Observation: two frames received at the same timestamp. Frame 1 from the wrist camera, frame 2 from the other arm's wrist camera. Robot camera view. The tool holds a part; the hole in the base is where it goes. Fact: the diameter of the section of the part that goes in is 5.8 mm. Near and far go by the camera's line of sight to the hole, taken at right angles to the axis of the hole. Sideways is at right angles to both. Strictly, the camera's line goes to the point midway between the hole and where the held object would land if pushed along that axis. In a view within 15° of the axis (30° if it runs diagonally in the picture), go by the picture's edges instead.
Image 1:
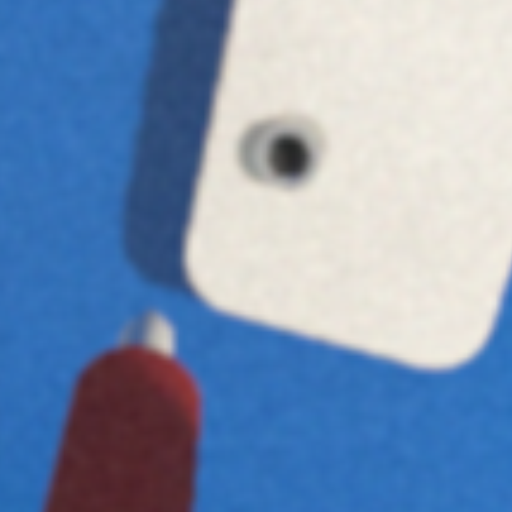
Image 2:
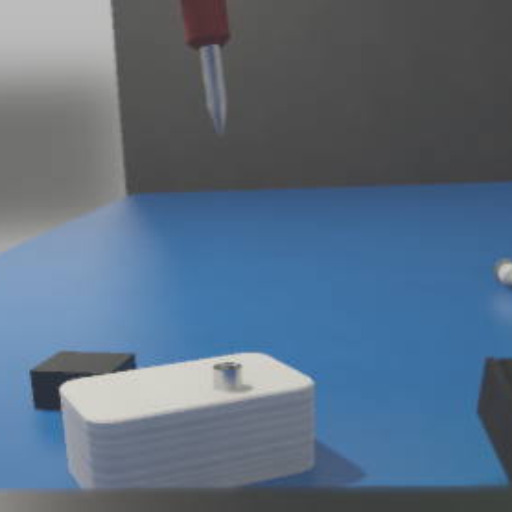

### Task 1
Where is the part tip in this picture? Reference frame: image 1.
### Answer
(151, 312)

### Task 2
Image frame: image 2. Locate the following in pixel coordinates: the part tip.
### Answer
(221, 136)

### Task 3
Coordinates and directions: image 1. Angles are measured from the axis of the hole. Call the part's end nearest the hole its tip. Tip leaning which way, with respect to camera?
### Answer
Away from the camera.

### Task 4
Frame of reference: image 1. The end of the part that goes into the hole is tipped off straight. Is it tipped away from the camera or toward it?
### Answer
away

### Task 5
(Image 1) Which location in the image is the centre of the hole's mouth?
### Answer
(288, 157)

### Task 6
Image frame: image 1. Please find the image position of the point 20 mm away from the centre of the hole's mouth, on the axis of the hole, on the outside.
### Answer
(267, 194)

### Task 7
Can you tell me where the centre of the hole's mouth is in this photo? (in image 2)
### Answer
(227, 366)

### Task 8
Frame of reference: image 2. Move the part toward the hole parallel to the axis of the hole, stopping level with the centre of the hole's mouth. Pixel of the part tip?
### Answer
(230, 370)

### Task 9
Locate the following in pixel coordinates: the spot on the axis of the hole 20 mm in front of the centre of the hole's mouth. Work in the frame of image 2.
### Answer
(224, 308)

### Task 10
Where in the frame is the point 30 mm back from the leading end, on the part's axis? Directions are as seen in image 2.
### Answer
(207, 30)

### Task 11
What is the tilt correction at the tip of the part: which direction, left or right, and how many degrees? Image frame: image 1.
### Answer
Right, 8.1°

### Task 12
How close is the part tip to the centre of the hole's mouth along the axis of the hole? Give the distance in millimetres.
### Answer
74.1 mm

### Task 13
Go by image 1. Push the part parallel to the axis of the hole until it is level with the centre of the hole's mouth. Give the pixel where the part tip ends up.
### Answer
(258, 144)

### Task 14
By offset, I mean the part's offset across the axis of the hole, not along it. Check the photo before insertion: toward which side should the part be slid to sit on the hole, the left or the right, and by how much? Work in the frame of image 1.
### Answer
The right, 4.8 mm

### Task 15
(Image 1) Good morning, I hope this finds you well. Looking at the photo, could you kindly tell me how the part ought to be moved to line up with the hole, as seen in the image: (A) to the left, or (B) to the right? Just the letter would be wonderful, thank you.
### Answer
B

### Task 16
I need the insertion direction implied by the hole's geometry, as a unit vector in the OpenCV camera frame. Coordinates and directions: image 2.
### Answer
[0.04, 0.93, 0.36]

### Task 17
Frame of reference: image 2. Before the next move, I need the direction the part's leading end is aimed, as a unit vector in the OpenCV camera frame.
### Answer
[0.14, 0.96, 0.23]

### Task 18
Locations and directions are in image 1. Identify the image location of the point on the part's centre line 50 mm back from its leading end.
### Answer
(120, 507)

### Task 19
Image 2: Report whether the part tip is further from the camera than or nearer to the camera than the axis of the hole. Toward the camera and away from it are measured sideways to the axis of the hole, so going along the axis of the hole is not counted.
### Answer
nearer

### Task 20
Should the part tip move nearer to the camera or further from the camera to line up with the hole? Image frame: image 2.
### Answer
further

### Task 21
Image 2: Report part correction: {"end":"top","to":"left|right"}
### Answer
{"end":"top","to":"right"}
